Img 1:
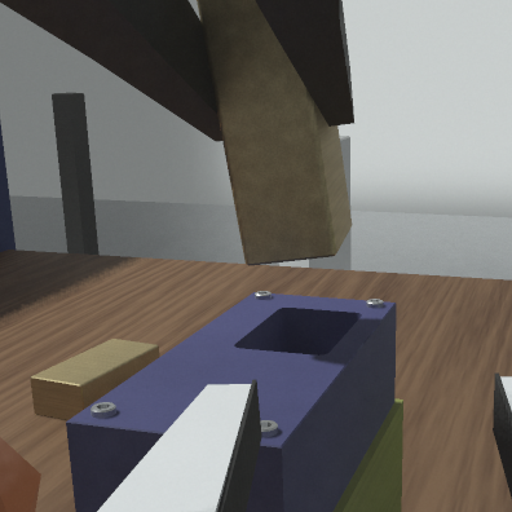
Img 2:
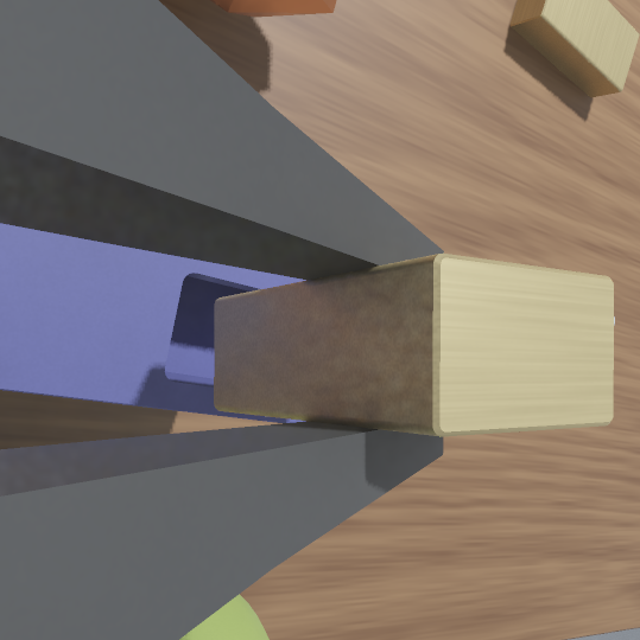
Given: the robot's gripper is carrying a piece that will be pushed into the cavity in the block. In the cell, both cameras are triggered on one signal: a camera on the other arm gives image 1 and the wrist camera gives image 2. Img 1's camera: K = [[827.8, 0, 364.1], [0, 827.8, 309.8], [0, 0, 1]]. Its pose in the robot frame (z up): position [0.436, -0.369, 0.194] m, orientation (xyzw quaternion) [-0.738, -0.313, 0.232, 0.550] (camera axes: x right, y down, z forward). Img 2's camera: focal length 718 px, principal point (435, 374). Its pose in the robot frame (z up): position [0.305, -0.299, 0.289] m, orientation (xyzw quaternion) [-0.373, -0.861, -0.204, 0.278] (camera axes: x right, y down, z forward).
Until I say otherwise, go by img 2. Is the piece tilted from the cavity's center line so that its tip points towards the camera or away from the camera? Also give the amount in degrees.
3° away

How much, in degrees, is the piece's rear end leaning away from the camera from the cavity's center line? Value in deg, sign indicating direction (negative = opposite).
-3

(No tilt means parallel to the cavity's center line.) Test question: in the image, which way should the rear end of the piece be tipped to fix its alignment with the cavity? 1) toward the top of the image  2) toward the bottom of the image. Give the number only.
2

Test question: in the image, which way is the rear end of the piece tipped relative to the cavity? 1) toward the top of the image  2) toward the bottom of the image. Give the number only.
1

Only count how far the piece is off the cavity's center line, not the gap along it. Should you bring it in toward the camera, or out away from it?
Out away from it

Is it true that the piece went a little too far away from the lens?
No

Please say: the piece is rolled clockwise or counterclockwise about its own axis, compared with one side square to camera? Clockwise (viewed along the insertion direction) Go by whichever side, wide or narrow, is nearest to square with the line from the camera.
clockwise

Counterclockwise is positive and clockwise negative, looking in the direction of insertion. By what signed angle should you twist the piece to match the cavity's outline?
-9°

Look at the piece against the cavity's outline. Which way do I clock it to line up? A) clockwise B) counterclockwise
A

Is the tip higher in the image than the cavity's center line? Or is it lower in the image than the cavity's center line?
lower

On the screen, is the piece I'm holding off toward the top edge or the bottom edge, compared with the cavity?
bottom
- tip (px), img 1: (302, 245)
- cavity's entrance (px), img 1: (301, 329)
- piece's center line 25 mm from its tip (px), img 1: (287, 151)
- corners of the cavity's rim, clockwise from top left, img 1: (230, 347), (281, 306), (364, 313), (326, 356)
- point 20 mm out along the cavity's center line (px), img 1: (300, 259)
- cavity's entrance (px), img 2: (250, 340)
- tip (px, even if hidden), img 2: (292, 355)
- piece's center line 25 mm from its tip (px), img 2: (353, 354)
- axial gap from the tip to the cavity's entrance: 24.1 mm
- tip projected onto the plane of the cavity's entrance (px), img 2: (246, 343)
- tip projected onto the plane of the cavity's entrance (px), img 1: (304, 330)
